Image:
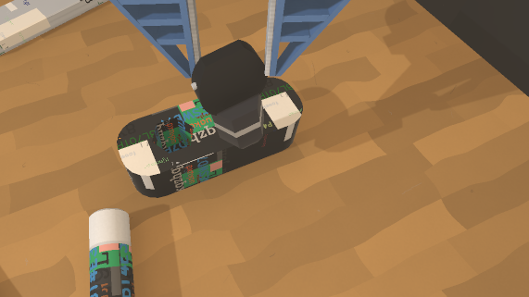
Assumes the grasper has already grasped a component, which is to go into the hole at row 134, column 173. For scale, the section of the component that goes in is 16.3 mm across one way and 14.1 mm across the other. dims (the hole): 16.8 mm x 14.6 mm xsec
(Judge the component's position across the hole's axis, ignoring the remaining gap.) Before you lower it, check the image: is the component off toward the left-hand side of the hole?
No
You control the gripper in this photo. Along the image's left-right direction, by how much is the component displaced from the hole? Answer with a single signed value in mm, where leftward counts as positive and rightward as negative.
-25.5 mm
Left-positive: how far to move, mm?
25.5 mm
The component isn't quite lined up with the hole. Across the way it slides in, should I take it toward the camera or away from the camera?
away
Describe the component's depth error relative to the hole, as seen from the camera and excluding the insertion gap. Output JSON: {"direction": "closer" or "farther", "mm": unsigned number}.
{"direction": "closer", "mm": 9.0}
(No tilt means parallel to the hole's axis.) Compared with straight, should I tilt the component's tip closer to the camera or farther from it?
Closer to the camera.
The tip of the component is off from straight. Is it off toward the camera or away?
away
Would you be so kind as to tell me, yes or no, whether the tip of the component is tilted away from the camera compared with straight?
Yes
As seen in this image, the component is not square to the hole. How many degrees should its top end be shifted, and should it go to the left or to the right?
12 degrees, to the right
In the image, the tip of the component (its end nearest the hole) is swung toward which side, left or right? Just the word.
right
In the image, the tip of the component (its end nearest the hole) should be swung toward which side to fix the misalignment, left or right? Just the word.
left
